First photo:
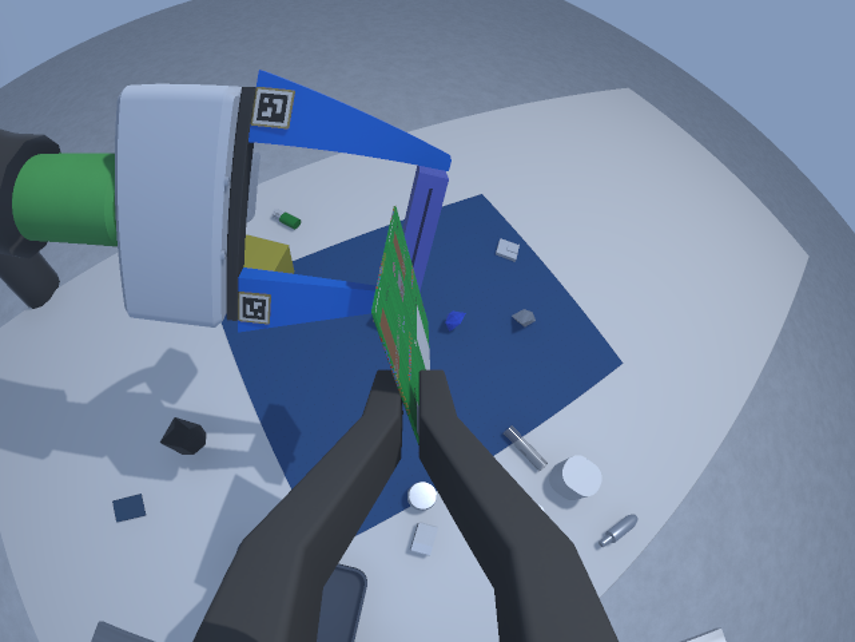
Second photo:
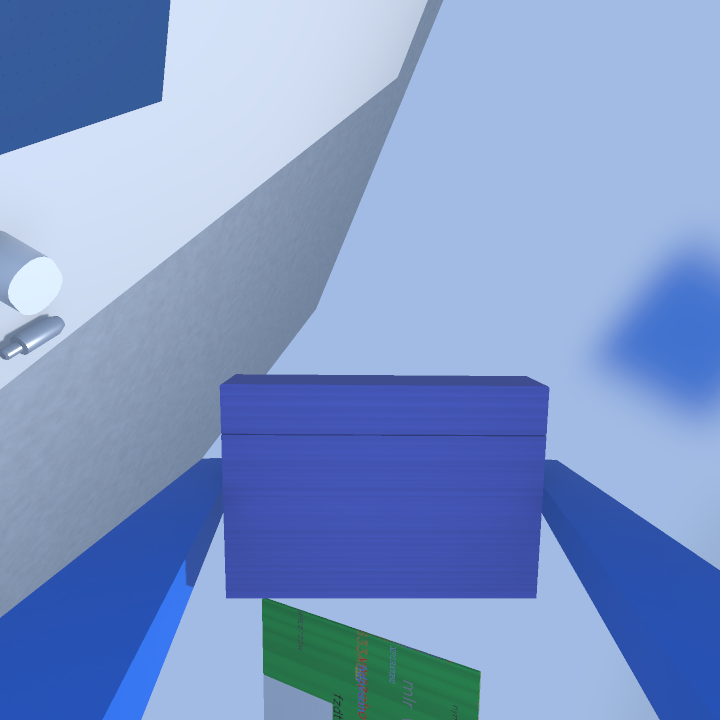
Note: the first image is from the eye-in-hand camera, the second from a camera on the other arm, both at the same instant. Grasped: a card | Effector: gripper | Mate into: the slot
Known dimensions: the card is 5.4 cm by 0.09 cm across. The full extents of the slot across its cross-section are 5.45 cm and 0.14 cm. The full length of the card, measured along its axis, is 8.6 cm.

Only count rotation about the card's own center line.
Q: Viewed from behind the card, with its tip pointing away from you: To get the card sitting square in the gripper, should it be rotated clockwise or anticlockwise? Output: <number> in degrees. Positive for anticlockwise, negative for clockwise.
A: -14.0
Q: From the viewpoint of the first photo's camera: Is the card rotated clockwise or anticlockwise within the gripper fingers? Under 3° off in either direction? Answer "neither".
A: anticlockwise
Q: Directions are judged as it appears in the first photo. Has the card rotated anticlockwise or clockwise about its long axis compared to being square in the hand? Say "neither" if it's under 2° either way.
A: anticlockwise
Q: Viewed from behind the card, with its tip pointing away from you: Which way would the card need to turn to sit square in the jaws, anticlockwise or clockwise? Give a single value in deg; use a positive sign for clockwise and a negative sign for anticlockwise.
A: +14.0
